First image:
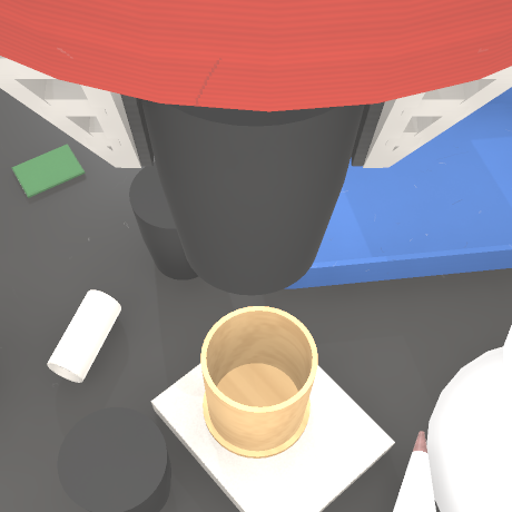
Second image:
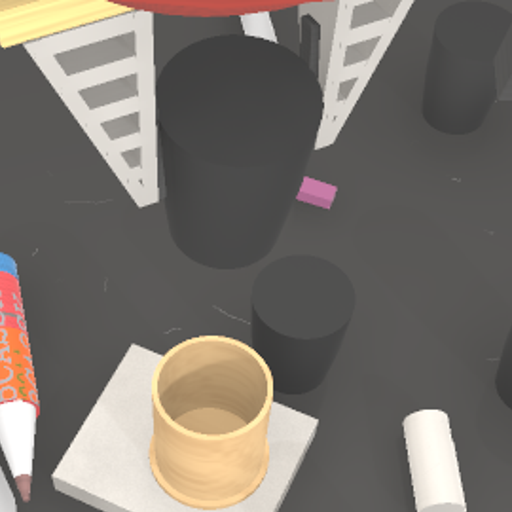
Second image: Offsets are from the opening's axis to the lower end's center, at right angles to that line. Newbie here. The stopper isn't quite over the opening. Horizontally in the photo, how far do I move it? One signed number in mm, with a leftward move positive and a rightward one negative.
+0.9 mm

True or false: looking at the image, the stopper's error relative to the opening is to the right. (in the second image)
True

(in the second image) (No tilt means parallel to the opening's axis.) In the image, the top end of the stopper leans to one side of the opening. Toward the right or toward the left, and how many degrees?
Toward the right, 2°

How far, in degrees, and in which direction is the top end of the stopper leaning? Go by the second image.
2° to the right

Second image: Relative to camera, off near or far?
Far

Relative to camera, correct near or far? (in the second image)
Near

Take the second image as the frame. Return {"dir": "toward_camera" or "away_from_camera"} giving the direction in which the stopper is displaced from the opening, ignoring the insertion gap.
{"dir": "away_from_camera"}

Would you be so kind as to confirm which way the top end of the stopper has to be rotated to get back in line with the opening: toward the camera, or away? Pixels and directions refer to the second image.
Away

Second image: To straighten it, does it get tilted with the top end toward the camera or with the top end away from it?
Top away

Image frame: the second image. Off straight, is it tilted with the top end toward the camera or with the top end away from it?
Top toward
